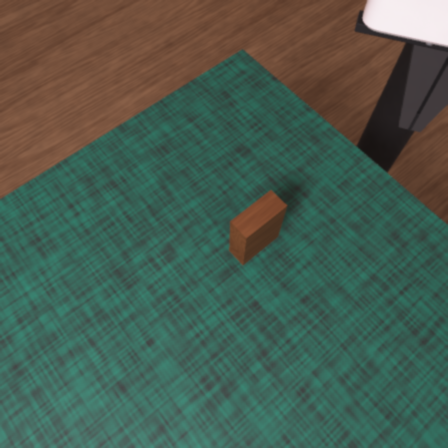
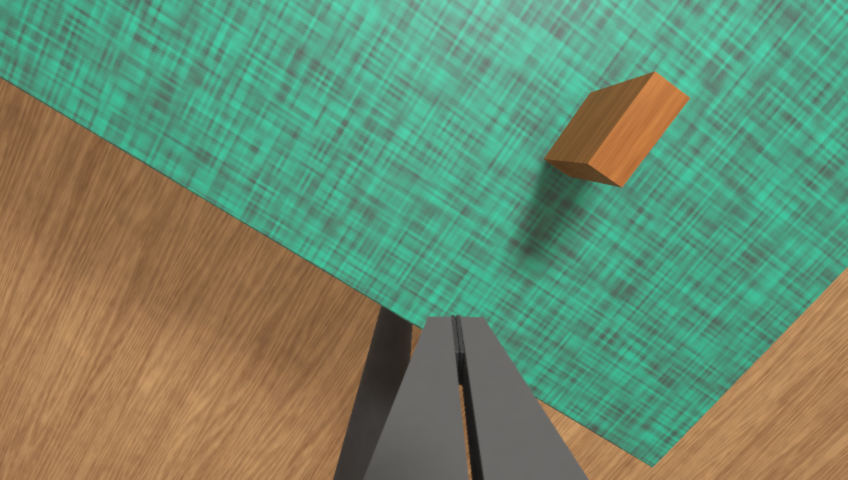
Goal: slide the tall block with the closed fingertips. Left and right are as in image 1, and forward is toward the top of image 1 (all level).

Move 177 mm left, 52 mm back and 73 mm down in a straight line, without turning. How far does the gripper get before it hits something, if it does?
All the way
